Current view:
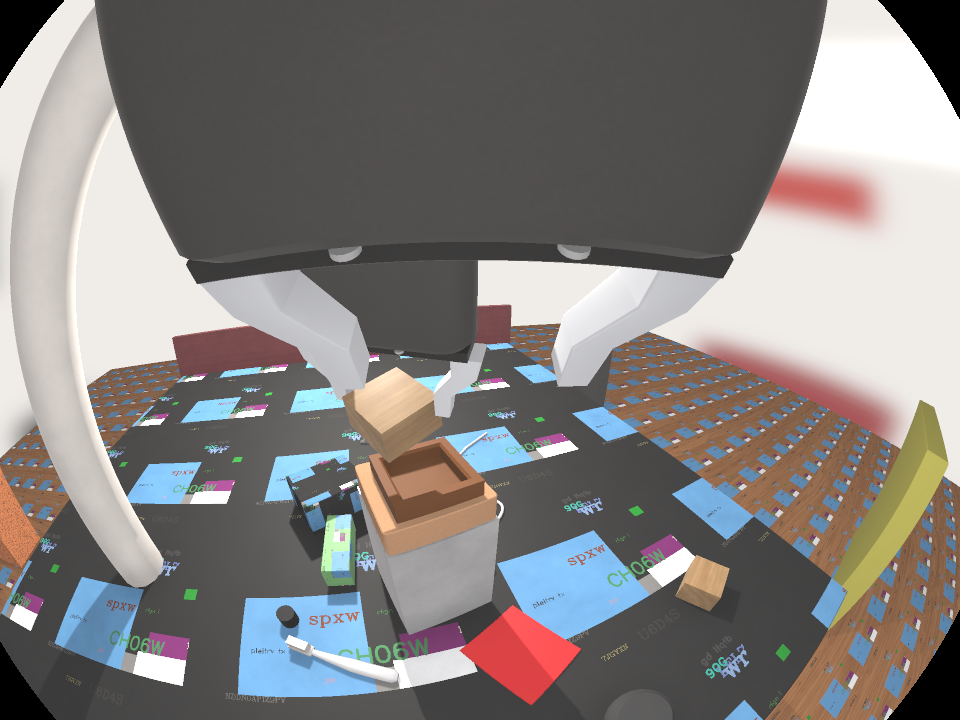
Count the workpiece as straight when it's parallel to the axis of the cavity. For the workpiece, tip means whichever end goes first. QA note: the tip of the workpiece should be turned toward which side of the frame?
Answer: Left
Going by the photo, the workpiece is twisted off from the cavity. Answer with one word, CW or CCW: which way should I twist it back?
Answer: CW
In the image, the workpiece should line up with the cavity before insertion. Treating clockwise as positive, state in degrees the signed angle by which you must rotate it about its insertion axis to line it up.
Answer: +18°
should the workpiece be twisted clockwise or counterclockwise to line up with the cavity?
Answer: clockwise
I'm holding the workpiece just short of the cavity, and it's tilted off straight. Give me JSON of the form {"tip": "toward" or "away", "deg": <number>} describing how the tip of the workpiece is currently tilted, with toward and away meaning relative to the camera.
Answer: {"tip": "away", "deg": 15}
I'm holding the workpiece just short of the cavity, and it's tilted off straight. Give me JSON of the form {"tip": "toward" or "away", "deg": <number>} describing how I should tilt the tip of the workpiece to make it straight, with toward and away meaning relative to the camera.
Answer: {"tip": "toward", "deg": 15}
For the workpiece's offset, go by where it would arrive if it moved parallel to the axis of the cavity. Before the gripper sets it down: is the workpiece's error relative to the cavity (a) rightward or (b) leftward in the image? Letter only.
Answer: b
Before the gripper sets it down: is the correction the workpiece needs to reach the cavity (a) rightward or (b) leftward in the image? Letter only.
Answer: a
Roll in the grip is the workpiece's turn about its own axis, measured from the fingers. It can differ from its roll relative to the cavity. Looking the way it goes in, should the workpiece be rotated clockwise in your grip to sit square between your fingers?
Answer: No
